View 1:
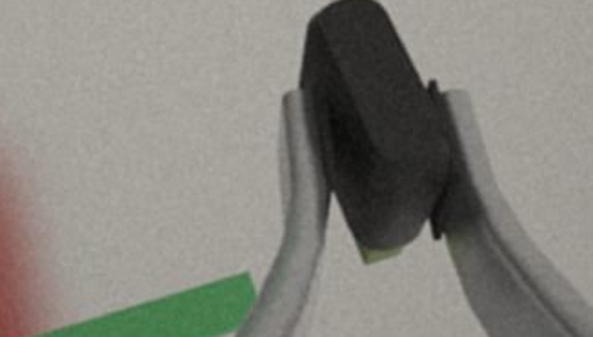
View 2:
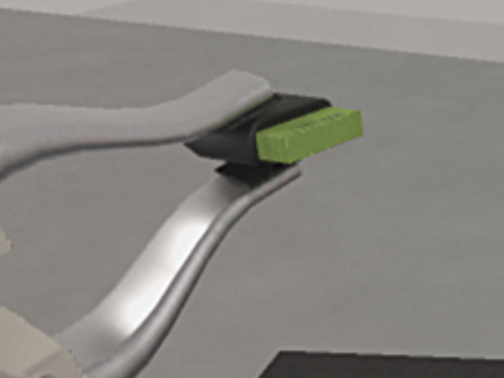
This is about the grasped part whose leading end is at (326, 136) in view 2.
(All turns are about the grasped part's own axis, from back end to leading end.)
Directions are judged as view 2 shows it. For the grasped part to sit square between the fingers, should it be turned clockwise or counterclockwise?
counterclockwise
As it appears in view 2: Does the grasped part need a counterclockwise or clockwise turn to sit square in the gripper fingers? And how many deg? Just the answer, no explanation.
counterclockwise, 17°
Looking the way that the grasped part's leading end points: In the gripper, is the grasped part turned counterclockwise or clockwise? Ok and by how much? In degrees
counterclockwise, 17°
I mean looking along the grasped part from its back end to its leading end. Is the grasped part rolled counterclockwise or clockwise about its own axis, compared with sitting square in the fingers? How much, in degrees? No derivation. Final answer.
counterclockwise, 17°
